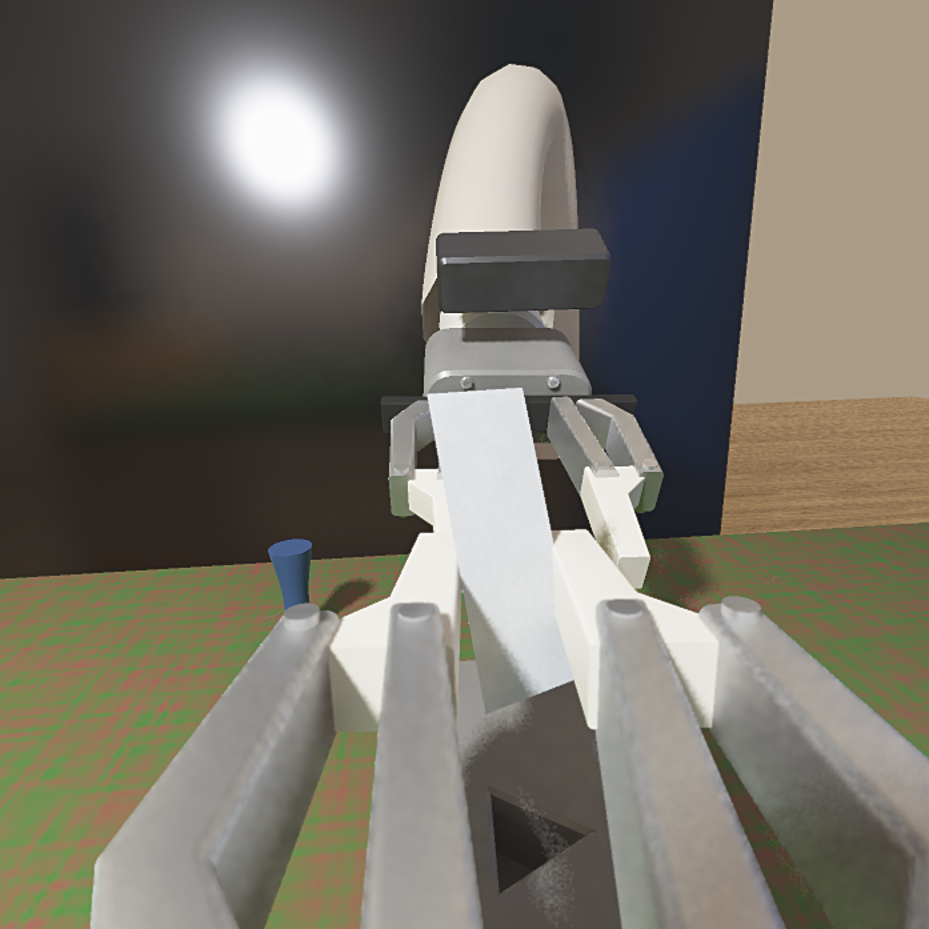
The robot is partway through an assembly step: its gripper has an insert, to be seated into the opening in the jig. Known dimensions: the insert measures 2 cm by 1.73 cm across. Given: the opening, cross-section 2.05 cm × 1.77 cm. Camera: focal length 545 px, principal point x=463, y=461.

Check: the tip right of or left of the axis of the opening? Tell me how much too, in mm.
1 mm left
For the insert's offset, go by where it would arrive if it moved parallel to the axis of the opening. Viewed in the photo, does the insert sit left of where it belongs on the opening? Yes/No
Yes
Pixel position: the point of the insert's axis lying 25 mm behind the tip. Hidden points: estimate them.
x=491, y=551
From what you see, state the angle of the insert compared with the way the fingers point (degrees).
107.7
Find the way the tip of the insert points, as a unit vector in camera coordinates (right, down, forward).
[0.18, 0.98, -0.09]
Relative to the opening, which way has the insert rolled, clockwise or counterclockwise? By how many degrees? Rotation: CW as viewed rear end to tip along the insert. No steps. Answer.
2.4° clockwise
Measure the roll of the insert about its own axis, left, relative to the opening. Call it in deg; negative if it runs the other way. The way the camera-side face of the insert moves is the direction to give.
+2.4
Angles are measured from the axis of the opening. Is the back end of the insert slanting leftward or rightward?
It slants leftward.
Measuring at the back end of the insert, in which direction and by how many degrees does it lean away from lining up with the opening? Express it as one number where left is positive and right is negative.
+11.1°
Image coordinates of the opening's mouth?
x=525, y=834
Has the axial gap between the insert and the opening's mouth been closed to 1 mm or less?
no
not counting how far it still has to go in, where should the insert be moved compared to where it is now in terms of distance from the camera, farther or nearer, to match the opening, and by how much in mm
nearer, 3 mm
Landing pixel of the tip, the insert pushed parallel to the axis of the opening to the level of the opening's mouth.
x=517, y=821
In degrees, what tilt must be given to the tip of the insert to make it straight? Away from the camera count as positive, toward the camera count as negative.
+19.0°
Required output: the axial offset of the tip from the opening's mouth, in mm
30
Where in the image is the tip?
x=517, y=688
